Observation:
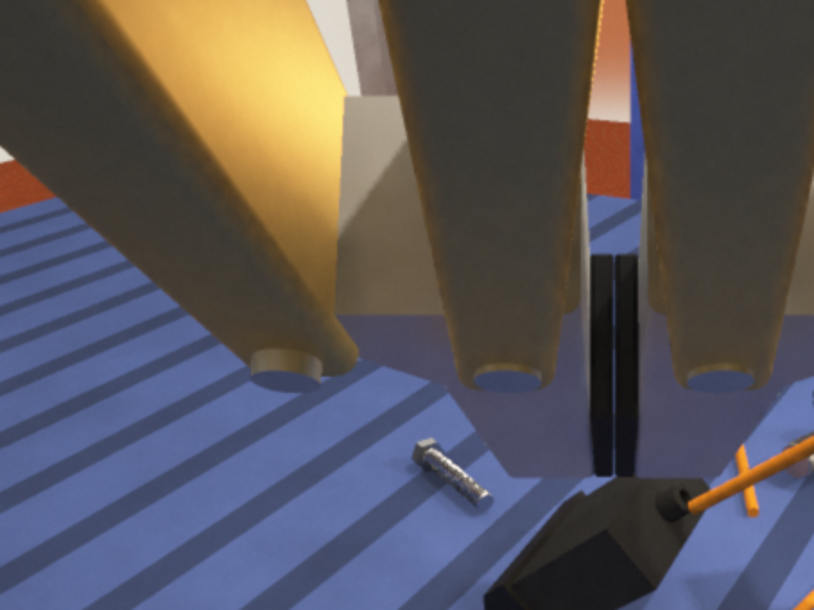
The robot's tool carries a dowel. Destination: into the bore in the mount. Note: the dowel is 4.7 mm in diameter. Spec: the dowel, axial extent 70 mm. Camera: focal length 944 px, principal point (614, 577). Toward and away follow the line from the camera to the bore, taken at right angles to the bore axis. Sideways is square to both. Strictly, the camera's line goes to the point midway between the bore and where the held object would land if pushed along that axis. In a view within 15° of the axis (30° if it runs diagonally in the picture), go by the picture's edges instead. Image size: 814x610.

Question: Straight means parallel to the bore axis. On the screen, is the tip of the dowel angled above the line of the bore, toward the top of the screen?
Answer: Yes

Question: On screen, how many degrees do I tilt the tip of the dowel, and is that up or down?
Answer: 2°, down

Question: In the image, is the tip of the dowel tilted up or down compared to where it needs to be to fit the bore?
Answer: up

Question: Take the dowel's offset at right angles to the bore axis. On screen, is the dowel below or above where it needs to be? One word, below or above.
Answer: below

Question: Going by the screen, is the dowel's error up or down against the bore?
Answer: The error is down on the screen.
